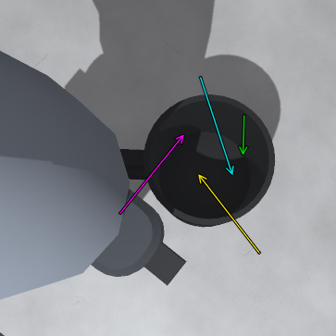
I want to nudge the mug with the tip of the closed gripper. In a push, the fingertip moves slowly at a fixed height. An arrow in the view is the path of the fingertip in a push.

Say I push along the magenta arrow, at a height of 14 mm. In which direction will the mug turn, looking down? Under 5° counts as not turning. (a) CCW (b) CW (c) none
b
